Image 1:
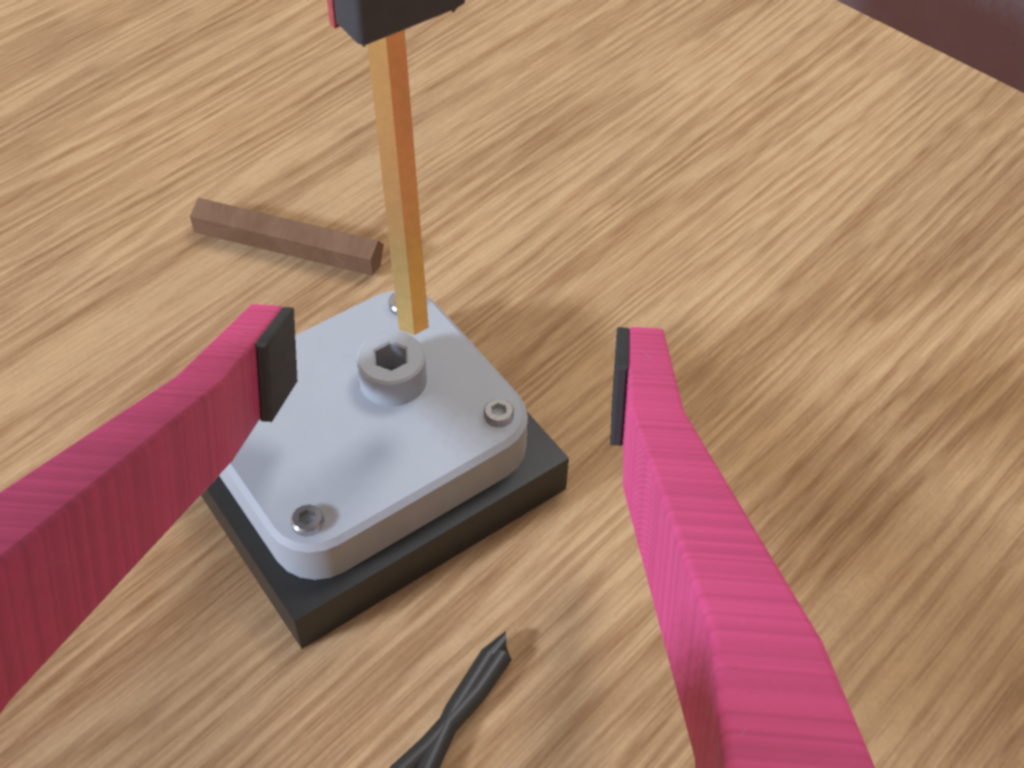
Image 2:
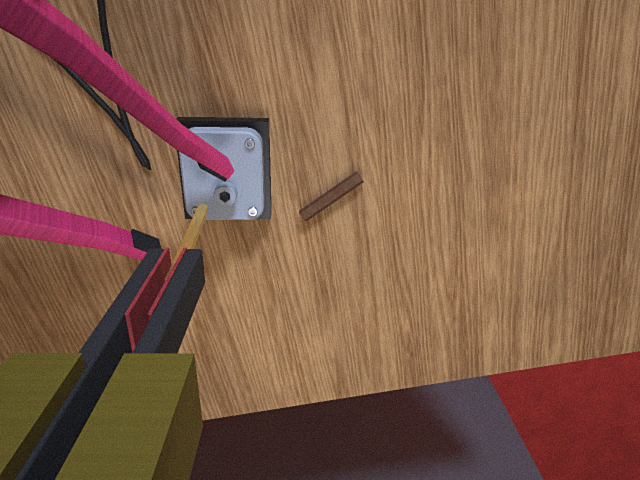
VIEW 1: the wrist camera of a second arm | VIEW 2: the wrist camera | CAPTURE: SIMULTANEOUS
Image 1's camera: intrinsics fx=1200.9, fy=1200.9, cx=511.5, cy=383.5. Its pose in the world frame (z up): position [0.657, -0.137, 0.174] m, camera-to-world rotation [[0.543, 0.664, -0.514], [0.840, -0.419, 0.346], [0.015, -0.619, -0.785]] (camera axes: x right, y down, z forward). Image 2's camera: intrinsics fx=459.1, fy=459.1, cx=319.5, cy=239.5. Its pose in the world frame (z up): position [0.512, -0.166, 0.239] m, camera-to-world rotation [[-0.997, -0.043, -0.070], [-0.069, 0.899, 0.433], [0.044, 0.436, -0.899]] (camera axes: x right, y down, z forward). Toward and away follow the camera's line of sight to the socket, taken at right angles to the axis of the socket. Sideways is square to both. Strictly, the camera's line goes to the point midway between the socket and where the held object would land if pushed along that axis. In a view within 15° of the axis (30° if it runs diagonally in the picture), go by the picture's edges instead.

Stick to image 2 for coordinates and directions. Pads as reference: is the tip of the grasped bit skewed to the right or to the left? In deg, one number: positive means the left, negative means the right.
3

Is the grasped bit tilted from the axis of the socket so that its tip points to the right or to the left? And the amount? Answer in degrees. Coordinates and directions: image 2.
1° left

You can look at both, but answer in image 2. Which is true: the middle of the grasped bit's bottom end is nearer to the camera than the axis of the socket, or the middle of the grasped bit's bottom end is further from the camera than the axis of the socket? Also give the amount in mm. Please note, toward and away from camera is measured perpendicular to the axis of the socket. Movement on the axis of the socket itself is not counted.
3.7 mm further

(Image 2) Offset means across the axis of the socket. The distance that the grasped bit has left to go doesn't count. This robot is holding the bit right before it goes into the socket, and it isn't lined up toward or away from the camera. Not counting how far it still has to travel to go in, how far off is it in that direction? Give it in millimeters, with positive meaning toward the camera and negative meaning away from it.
-3.7 mm

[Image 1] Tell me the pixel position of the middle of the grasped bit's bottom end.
(413, 323)

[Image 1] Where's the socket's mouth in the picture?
(390, 355)

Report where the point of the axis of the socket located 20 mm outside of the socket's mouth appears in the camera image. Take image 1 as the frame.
(381, 269)

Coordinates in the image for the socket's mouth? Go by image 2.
(224, 196)

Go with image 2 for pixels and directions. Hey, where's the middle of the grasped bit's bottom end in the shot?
(203, 208)

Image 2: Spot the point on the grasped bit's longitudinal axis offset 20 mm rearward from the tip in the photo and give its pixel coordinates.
(195, 226)

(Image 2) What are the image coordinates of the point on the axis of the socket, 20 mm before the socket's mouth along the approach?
(218, 212)

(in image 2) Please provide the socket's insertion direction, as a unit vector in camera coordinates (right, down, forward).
[-0.04, -0.44, 0.90]

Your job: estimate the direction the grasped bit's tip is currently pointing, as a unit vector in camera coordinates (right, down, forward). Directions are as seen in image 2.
[-0.07, -0.44, 0.90]

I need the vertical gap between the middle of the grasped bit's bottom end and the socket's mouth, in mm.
14.9

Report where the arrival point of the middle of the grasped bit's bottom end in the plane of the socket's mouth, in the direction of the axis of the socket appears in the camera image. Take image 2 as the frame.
(208, 197)

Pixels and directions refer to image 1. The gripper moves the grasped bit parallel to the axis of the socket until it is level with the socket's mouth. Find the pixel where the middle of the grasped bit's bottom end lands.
(418, 386)

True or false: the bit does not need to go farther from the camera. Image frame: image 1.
False

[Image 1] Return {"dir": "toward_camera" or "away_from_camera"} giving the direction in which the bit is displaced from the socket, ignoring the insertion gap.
{"dir": "toward_camera"}
